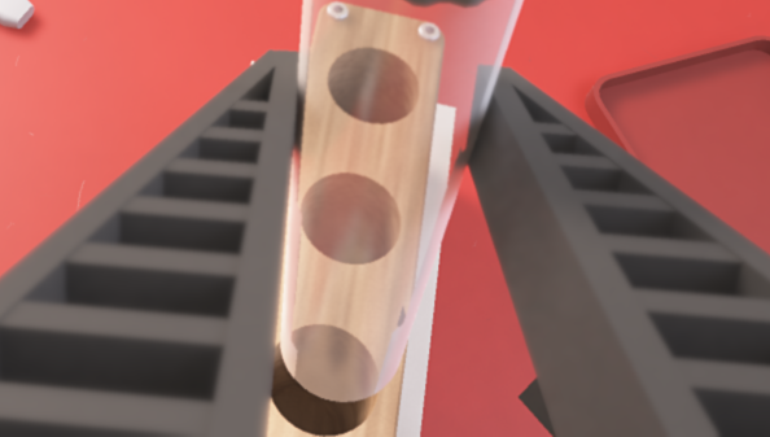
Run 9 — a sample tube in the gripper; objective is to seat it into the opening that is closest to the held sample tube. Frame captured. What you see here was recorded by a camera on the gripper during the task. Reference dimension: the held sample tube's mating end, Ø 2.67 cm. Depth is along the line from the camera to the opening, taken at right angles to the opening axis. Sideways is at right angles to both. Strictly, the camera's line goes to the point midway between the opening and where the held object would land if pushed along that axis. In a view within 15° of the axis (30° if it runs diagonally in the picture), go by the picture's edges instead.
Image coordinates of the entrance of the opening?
(323, 378)
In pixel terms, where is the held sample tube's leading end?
(340, 344)
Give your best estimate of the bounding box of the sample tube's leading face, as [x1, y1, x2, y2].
[286, 294, 395, 397]
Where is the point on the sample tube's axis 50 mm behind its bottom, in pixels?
(363, 231)
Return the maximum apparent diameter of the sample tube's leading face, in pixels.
110 px
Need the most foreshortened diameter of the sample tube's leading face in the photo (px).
101 px
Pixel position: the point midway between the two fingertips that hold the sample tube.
(383, 104)
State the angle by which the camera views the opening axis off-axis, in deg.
20°
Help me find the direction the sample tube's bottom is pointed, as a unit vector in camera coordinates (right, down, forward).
[0.00, 0.59, 0.81]
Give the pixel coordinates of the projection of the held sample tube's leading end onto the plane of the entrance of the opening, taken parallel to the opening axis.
(323, 378)
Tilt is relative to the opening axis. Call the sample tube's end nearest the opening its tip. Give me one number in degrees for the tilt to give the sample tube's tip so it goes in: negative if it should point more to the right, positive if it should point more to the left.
+6°
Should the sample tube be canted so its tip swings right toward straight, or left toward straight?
Left
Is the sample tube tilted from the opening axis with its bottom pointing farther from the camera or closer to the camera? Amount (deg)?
0°
